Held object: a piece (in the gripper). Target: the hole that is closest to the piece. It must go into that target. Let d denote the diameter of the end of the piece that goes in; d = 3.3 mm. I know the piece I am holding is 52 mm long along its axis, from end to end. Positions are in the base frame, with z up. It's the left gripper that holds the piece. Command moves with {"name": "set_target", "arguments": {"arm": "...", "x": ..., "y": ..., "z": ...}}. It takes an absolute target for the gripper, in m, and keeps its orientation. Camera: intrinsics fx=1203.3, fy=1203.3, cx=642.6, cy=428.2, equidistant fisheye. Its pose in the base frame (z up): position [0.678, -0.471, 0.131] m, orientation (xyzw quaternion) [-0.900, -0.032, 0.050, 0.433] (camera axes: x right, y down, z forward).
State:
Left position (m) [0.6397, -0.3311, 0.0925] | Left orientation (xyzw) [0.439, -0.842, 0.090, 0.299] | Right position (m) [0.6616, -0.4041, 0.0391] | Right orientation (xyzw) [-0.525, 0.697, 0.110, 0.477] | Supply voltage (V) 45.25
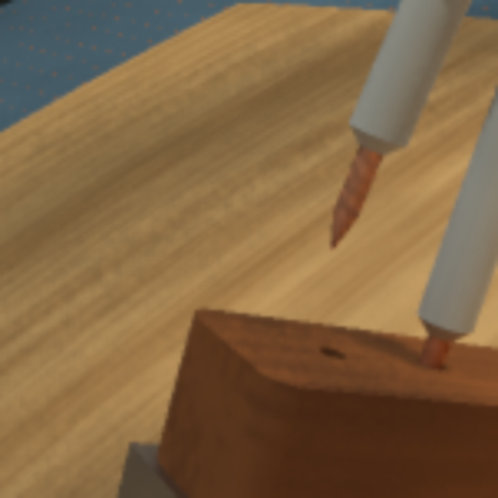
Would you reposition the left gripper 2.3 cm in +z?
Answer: {"name": "set_target", "arguments": {"arm": "left", "x": 0.6397, "y": -0.3311, "z": 0.1155}}
